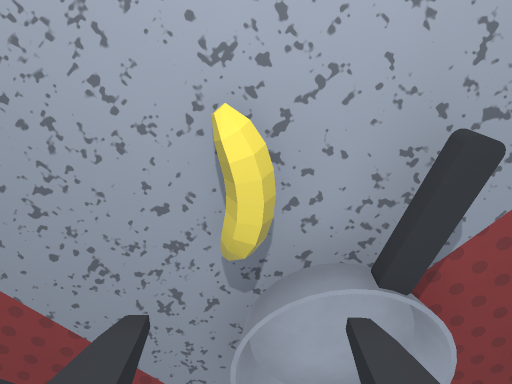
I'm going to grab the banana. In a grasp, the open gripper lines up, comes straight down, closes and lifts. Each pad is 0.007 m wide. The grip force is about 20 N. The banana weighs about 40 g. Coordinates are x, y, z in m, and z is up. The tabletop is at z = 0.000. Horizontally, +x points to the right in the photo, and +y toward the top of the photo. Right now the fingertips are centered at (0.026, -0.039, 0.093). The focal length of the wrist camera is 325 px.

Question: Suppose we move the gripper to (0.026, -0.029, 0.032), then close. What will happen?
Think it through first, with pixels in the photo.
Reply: Open fingertips: (180, 220) and (320, 222)
Their height above the table: 0.032 m
Way in: clear.
Between the pads: nothing. They close 0.007 m short of it.
Answer: The fingers miss it, and close on air.
